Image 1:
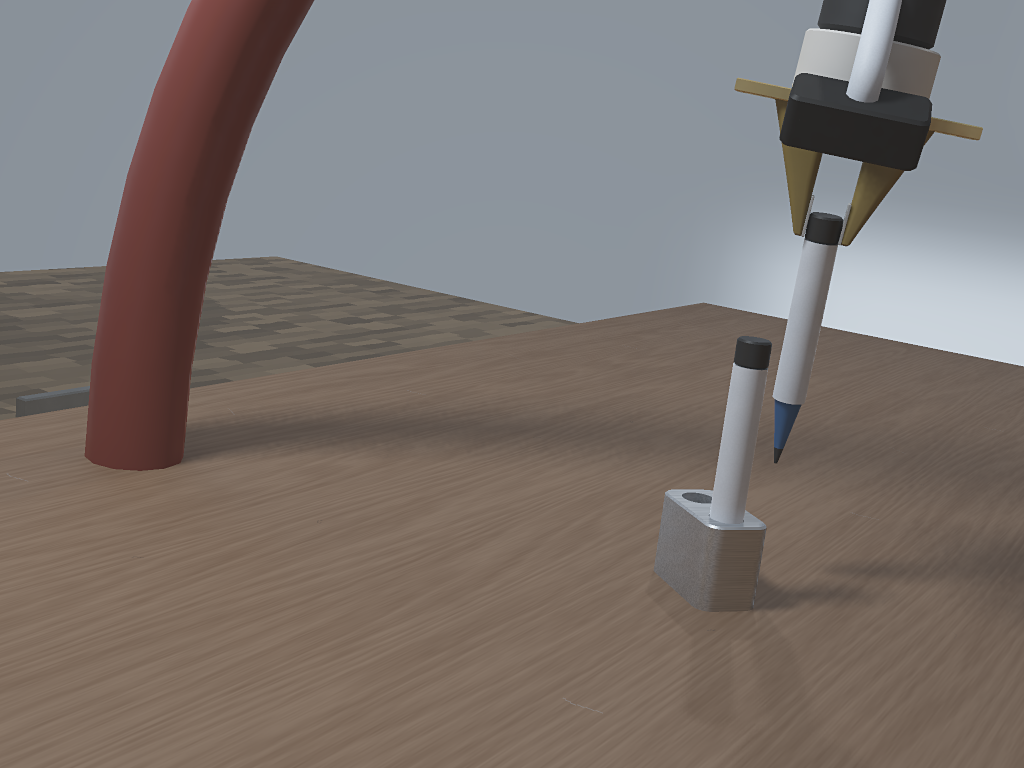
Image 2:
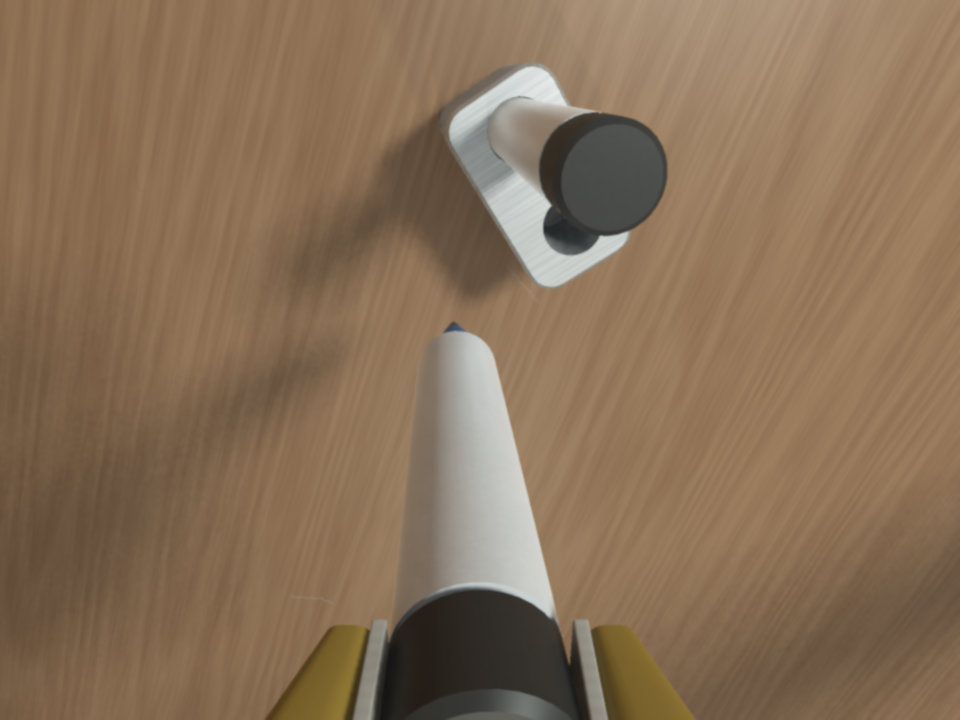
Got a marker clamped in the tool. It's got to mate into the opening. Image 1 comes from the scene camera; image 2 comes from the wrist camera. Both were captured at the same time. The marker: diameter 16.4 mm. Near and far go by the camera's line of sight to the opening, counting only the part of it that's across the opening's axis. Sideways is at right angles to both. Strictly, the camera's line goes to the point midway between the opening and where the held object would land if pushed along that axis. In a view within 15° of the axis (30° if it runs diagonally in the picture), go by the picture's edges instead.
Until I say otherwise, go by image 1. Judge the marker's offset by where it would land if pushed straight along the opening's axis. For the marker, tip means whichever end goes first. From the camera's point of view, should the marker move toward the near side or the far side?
Toward the near side.
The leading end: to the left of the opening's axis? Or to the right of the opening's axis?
Right
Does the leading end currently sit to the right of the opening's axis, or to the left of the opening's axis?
Right
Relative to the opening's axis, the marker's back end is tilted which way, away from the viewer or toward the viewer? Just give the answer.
Toward
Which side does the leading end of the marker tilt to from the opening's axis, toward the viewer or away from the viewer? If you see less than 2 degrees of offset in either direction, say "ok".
Away
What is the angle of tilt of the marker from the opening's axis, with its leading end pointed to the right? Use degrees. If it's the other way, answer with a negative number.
-2
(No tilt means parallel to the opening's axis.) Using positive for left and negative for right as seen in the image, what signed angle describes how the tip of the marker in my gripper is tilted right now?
2°
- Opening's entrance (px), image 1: (698, 497)
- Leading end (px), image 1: (775, 463)
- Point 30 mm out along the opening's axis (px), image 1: (707, 441)
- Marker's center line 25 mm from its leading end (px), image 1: (785, 417)
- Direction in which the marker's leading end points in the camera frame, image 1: [-0.12, 0.94, 0.31]
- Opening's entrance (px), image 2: (572, 225)
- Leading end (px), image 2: (453, 324)
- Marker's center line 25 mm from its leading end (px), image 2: (455, 354)
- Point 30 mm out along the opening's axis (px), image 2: (600, 251)
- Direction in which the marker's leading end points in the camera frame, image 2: [-0.06, -0.32, 0.95]
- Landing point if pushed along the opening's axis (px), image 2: (450, 301)
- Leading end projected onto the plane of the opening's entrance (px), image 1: (769, 498)
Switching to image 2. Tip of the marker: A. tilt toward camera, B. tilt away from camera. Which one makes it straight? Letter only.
A
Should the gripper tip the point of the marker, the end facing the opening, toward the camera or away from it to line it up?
Toward the camera
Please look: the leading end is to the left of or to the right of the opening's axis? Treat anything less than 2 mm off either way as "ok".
Left
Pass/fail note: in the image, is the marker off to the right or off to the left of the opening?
Off to the left
